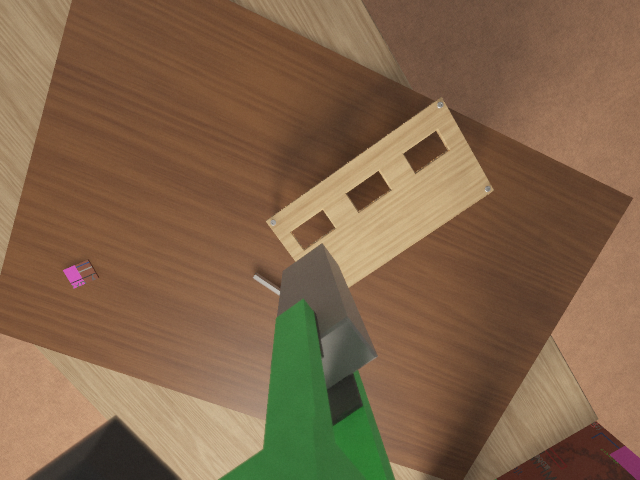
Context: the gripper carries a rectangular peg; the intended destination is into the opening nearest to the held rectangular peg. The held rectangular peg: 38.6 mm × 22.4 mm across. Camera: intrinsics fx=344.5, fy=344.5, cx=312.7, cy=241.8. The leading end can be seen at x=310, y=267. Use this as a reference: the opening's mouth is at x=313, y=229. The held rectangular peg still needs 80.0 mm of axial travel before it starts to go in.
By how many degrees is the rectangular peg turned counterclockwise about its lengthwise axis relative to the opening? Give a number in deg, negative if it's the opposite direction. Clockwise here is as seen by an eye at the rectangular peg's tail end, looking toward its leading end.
1
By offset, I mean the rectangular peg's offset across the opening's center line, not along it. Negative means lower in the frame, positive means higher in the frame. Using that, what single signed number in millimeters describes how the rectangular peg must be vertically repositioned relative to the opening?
+15.9 mm
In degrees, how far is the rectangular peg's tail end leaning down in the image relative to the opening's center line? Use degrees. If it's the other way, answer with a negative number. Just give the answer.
0
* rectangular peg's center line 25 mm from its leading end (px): x=312, y=277
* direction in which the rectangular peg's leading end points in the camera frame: [-0.05, -0.21, 0.98]
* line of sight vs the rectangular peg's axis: 17 degrees
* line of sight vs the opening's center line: 11 degrees
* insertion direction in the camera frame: [-0.05, -0.21, 0.98]
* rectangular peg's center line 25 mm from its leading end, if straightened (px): x=312, y=277
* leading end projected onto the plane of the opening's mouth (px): x=307, y=245
